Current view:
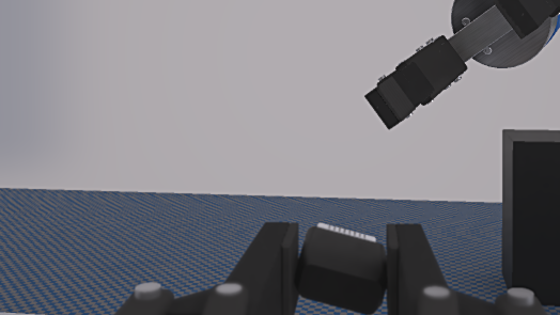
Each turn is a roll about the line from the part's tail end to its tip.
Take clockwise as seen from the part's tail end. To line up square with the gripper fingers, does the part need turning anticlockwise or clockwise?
anticlockwise

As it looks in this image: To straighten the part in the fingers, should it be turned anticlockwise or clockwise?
anticlockwise

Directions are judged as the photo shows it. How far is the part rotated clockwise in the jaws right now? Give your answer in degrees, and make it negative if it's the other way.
+14
